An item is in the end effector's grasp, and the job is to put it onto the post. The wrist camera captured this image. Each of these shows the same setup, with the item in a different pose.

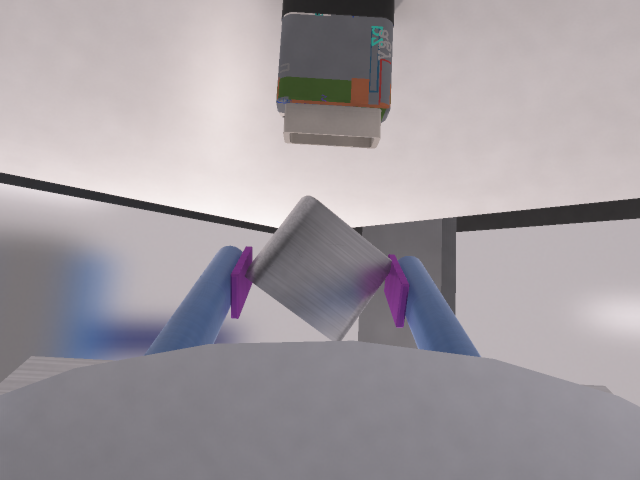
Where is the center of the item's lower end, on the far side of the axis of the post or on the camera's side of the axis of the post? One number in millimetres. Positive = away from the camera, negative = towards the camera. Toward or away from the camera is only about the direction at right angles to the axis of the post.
4.9

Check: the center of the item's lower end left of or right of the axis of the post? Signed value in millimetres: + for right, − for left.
7.1

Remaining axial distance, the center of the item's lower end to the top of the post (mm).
29.2 mm

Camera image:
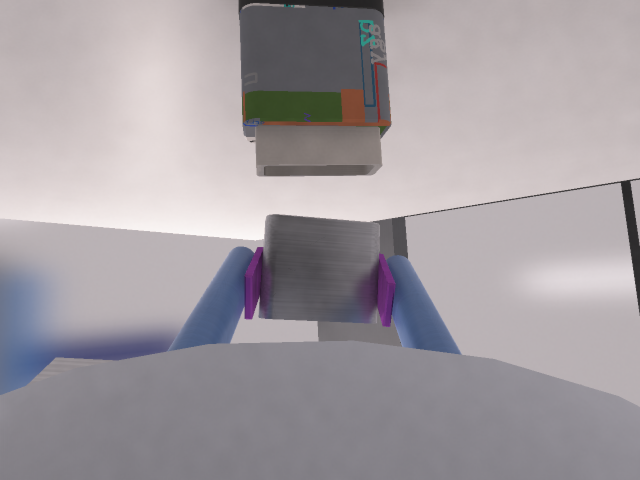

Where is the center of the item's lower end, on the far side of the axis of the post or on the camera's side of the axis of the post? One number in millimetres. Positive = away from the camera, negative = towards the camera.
32.3

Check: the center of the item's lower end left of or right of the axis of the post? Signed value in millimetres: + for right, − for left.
0.3

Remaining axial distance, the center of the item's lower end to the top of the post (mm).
8.1 mm

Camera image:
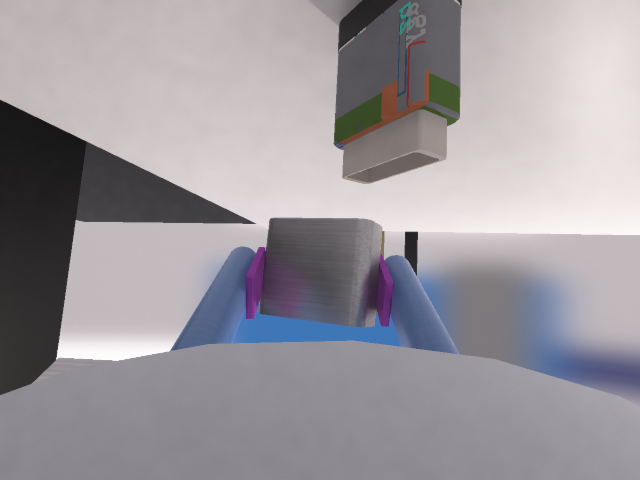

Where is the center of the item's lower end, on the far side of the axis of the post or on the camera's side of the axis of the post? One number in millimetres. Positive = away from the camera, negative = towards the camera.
26.3

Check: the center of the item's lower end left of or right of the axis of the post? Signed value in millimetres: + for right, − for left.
-18.4

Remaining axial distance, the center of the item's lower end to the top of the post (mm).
10.4 mm

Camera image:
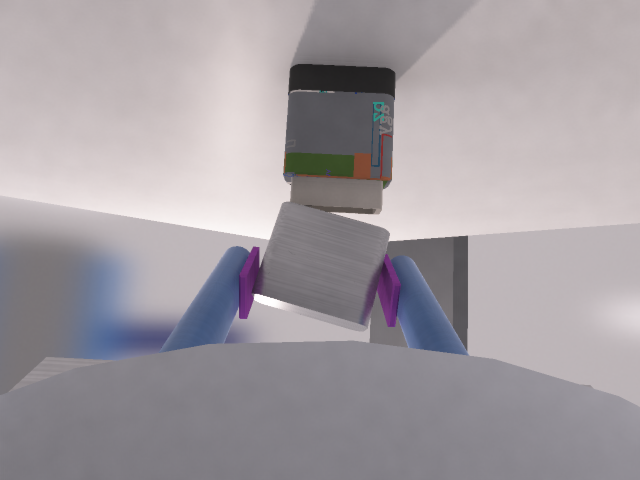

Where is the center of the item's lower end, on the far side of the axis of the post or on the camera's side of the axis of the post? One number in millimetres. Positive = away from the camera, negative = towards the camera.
-2.6

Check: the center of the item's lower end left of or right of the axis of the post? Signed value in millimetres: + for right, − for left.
-0.1

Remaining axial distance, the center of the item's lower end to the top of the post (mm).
5.3 mm

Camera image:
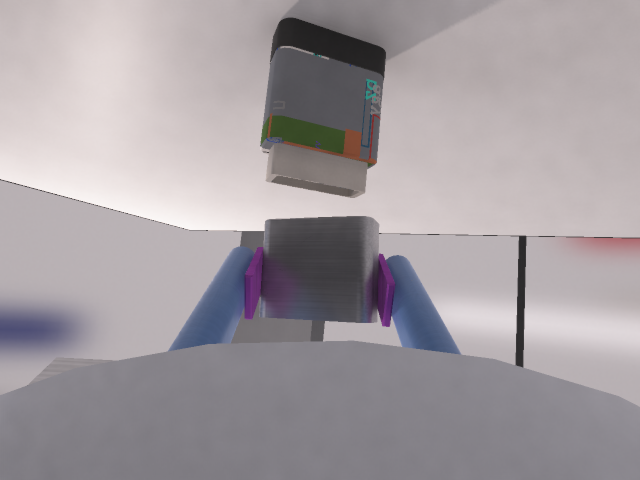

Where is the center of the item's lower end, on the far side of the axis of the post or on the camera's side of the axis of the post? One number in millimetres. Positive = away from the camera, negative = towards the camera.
6.7

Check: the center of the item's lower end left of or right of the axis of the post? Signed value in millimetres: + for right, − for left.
3.0

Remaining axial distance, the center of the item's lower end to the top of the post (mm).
10.0 mm

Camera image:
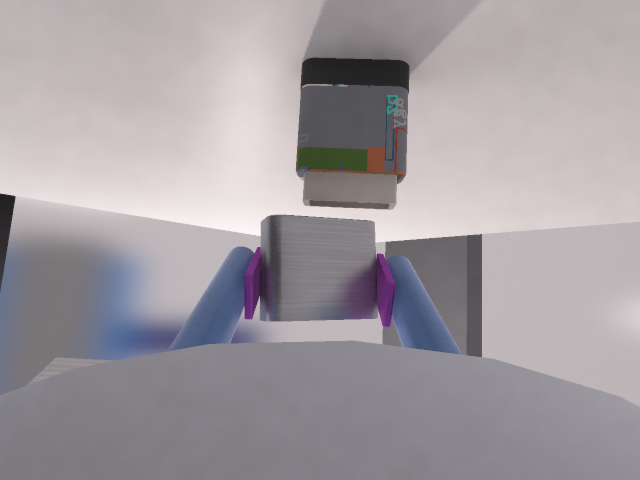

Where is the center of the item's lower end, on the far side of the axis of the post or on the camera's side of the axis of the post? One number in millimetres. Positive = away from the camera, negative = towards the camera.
-3.6

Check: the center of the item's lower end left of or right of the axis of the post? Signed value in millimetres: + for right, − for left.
-9.9

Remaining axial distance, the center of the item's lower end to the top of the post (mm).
7.2 mm

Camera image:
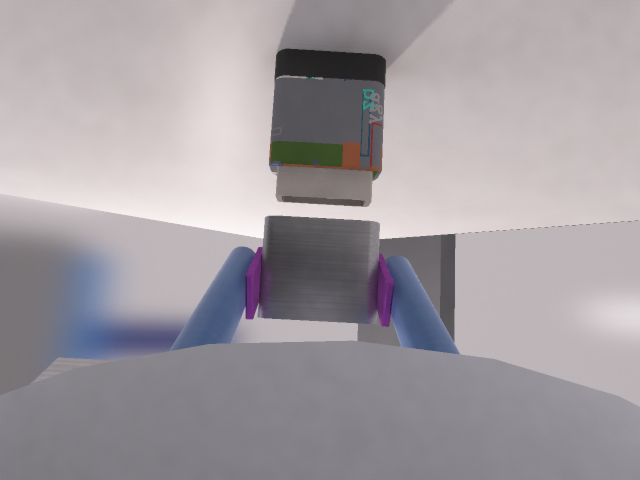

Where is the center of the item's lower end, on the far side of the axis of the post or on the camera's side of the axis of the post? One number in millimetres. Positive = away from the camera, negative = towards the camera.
0.0

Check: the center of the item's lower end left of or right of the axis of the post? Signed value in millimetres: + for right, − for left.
0.0

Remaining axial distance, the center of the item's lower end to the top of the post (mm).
7.2 mm

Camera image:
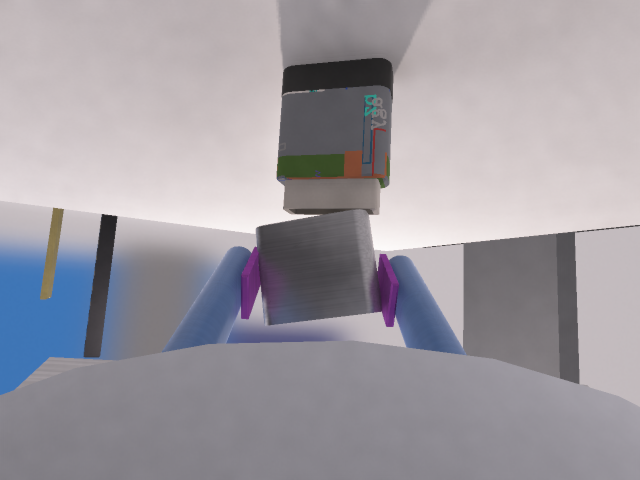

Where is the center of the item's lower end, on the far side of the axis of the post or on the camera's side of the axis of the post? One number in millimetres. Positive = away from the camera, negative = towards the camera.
0.5

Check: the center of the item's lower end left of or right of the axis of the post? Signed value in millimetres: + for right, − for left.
-6.1

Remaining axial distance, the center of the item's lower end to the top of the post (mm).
3.7 mm
